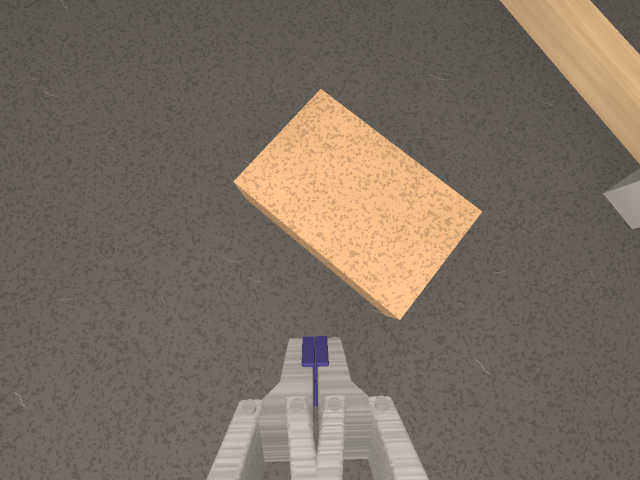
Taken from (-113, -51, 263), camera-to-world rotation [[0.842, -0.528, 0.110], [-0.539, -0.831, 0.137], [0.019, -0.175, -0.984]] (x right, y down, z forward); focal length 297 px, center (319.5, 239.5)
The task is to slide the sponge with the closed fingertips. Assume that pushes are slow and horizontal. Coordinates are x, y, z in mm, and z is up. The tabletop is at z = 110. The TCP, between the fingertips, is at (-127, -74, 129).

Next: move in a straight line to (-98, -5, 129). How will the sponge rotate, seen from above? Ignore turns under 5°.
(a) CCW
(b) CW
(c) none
b

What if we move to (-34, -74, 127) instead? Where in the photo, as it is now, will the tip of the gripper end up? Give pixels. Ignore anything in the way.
(481, 243)
